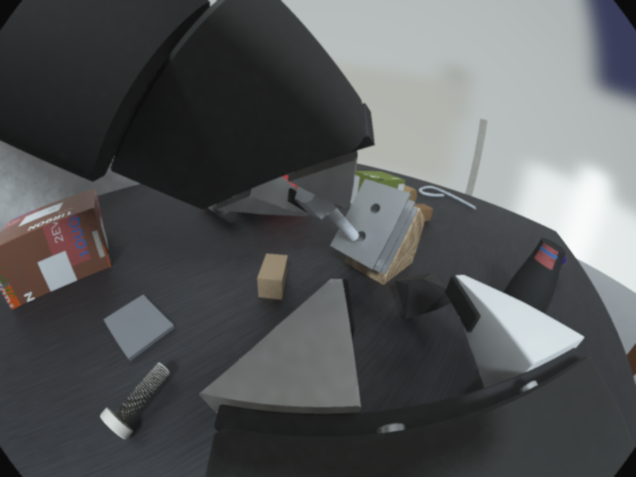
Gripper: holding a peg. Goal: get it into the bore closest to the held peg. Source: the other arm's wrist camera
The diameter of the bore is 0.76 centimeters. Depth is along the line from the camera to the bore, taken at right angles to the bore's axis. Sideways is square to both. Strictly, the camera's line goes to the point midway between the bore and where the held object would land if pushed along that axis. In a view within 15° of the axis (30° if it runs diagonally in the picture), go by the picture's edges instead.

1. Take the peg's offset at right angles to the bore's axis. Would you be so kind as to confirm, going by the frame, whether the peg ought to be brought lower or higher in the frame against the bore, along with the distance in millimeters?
Higher, 2.8 mm
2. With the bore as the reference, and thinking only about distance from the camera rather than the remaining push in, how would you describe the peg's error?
Further from the camera than the target
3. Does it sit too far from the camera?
Yes.
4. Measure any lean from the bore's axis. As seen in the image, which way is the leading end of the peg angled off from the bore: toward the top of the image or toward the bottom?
bottom
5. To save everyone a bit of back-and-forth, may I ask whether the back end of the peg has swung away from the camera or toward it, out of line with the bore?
Away
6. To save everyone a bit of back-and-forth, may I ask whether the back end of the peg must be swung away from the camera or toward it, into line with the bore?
Toward
